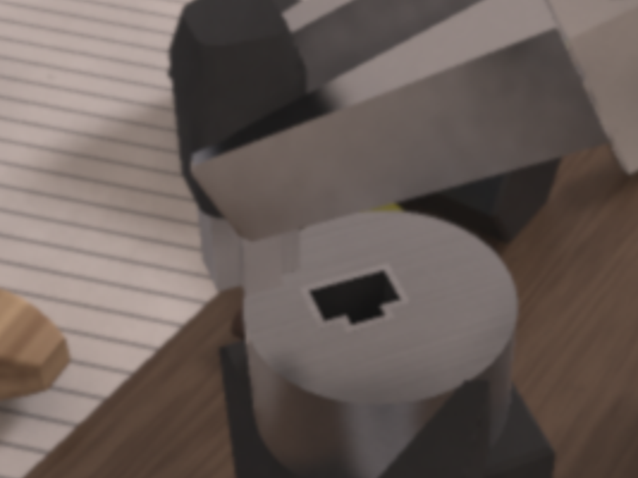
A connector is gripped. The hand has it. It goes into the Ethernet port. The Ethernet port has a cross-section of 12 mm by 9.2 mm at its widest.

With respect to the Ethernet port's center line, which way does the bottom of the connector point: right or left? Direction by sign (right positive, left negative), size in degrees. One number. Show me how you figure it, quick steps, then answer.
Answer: Bottom at [251, 266]
30 mm back along its center line: [239, 87]
If it were straight, that would be at [234, 90]
The difference has a component of 5.3 px right
At about 8.39 px/mm, that's 5.3 / 8.39 = 0.6 mm
Its tail end leans asin(0.6 / 30) = 1° that way, so its bottom points left
So: -1

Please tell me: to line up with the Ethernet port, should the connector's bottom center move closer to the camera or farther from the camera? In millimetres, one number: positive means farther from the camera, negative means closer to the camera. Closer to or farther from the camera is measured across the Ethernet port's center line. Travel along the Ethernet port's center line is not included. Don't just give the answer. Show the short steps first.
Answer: Bottom at [251, 266], Ethernet port at [354, 295]
Gap along the axis ≈ 12.2 mm
Pushed straight in, it lands at [257, 327]
Its miss has a component of 25.5 px closer to the camera
Scale that way ≈ 4.9 px/mm
Offset = 25.5 / 4.9 = 5.2 mm
So: 5.2

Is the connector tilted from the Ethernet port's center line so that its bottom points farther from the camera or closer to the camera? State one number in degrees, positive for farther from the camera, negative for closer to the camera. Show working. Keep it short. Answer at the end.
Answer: If it were straight, the connector would be seen about 46° from end-on
It's seen about 47° from end-on
Its tail end leans 47 - 46 = 1° farther from the camera, so its bottom points closer to the camera
So: -1

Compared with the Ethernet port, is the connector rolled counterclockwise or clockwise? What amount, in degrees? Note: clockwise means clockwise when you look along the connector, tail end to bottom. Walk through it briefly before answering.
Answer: Across its bottom, its midline runs from [210, 277] to [292, 255]
Matched to the Ethernet port, that would run from [209, 276] to [292, 256]
So it's rolled about 1° counterclockwise
So: 1° counterclockwise
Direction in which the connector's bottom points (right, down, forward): [-0.11, 0.74, 0.66]
